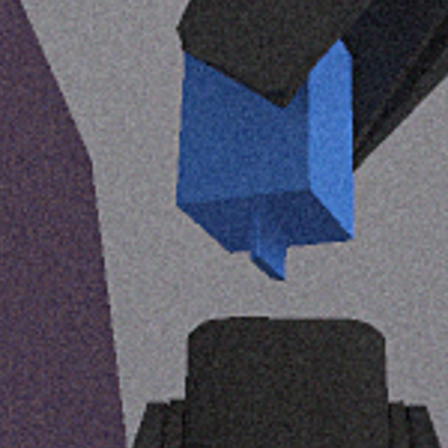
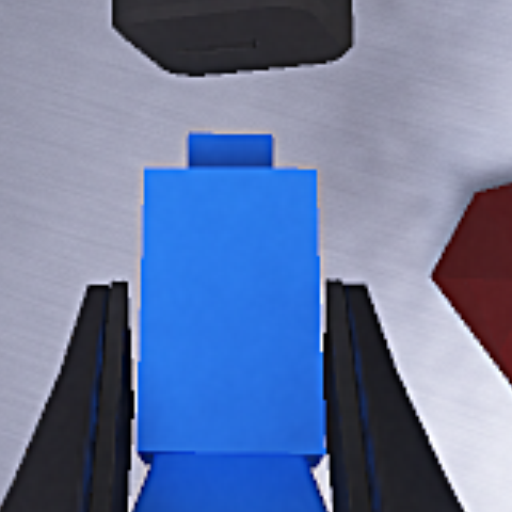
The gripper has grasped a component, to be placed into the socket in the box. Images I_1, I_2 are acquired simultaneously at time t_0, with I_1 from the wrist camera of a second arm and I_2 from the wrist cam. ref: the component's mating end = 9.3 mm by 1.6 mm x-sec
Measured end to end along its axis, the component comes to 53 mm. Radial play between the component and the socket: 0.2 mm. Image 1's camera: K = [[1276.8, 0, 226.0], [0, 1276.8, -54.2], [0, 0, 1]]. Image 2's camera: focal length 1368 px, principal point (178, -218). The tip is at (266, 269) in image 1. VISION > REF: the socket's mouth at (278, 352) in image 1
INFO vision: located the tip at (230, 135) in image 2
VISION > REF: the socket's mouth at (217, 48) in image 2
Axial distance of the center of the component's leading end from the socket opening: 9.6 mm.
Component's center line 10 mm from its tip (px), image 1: (268, 190)
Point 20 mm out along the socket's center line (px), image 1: (278, 190)
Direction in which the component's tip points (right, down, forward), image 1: [-0.03, 0.84, -0.54]
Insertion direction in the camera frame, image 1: [-0.02, 0.84, -0.55]
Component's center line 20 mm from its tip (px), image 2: (230, 330)
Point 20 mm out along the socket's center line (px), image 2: (216, 232)
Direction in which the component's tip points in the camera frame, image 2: [0.02, -0.86, 0.51]
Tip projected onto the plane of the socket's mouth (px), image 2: (230, 51)
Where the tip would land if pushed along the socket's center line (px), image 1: (266, 350)
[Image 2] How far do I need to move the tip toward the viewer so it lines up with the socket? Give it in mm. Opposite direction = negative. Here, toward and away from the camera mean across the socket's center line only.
1.0
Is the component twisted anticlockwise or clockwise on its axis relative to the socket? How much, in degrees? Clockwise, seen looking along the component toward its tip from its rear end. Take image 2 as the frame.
19 degrees clockwise
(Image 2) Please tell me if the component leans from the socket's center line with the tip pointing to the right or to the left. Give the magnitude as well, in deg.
0 degrees
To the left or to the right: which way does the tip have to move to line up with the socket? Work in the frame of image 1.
Right
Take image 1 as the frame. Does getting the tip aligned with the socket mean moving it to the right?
Yes
